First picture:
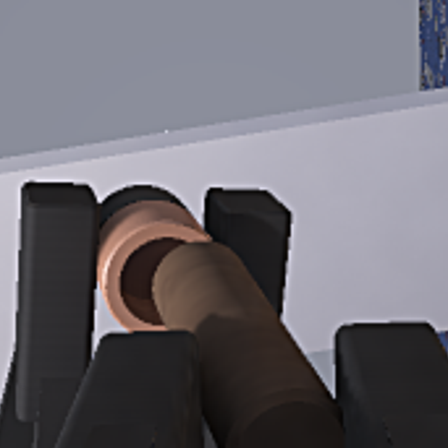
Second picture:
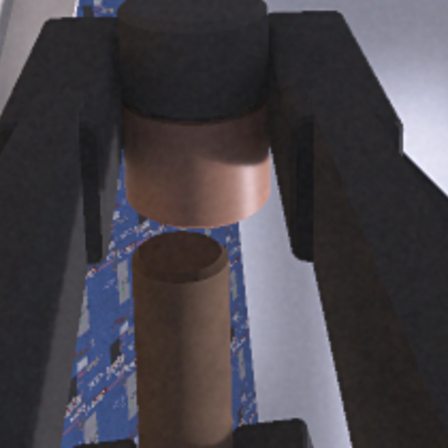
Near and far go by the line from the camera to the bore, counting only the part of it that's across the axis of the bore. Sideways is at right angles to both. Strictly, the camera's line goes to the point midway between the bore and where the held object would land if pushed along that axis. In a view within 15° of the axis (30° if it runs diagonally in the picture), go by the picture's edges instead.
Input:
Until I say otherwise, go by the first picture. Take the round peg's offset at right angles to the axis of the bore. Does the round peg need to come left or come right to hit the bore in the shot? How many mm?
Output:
Left, 3.7 mm
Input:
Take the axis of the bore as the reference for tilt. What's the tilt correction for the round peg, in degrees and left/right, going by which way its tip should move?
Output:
2° left
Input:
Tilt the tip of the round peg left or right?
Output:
Left
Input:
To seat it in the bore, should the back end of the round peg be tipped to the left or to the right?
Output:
right
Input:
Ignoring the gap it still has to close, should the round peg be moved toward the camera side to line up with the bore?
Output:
No
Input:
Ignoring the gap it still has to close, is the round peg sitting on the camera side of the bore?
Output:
Yes
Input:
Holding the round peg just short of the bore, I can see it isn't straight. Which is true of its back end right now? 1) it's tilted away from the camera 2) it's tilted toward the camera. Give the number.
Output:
1
